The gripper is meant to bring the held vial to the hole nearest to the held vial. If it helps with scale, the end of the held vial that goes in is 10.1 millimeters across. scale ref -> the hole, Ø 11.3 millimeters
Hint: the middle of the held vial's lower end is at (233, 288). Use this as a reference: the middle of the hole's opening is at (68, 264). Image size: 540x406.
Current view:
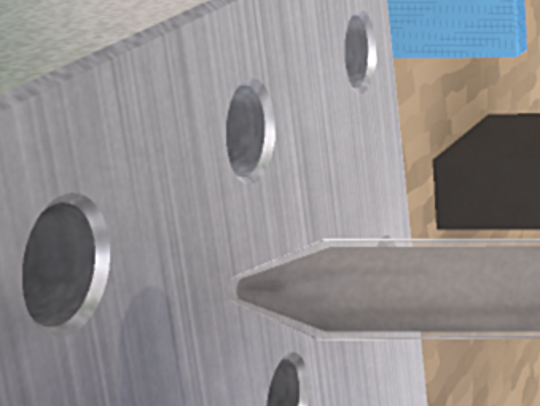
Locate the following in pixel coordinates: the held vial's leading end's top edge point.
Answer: (234, 276)

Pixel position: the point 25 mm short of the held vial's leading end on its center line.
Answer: (478, 288)

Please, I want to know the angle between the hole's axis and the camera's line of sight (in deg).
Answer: 59°

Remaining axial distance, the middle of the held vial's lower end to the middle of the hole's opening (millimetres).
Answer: 9 mm

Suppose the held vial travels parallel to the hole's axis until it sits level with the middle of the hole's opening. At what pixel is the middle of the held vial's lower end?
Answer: (143, 289)

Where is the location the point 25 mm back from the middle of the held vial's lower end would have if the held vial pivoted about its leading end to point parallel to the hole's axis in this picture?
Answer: (478, 287)

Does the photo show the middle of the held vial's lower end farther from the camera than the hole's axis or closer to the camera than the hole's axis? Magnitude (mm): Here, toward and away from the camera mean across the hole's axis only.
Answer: farther, 13 mm

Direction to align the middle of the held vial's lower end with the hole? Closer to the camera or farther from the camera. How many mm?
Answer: closer, 13 mm
